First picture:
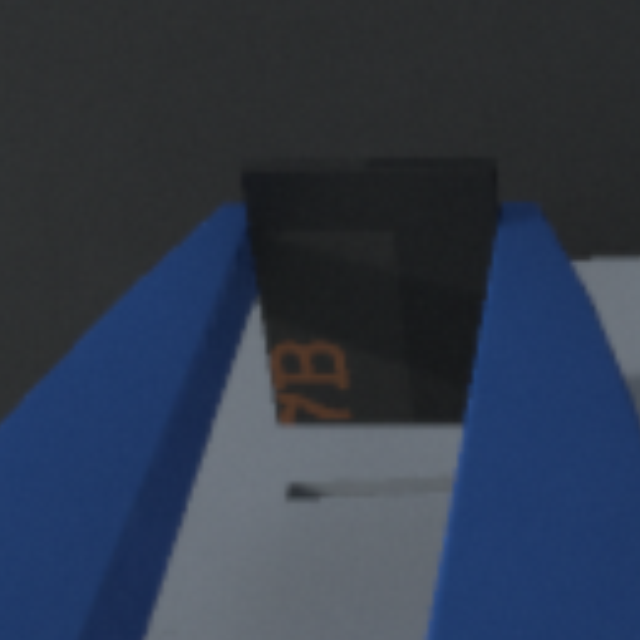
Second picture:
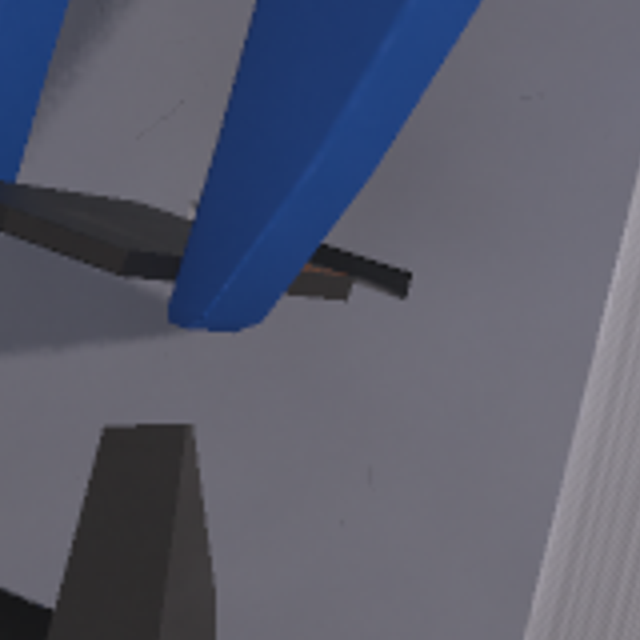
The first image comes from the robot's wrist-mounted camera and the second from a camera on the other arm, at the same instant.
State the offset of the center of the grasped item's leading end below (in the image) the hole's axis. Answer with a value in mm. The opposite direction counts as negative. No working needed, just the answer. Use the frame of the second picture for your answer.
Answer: 0.0
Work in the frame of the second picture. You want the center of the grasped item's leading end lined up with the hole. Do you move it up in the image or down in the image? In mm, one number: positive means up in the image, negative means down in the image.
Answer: 0.0
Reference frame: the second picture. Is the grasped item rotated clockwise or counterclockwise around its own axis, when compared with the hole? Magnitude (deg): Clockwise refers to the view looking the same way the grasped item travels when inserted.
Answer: clockwise, 1°
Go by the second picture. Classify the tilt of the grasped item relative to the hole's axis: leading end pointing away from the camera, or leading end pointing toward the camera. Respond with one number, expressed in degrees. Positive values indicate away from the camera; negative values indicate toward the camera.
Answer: -1
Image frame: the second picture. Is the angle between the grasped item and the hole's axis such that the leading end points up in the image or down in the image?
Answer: down
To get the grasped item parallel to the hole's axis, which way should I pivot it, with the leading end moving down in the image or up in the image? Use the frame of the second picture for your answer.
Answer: up
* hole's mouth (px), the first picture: [403, 486]
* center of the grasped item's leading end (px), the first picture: [396, 420]
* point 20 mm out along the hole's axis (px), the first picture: [380, 325]
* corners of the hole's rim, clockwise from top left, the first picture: [289, 483], [521, 472], [519, 489], [284, 500]
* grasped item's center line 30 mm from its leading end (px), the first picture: [369, 180]
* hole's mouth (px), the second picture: [295, 249]
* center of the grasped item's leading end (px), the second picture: [242, 250]
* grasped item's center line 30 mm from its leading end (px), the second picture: [20, 220]
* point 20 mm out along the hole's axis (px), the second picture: [166, 253]
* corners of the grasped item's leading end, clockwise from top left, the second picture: [141, 202], [355, 278], [348, 301], [134, 224]
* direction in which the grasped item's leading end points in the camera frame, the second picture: [0.46, 0.12, 0.88]
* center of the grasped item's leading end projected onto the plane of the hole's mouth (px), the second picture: [293, 249]
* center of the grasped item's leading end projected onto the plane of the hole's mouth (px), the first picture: [406, 485]
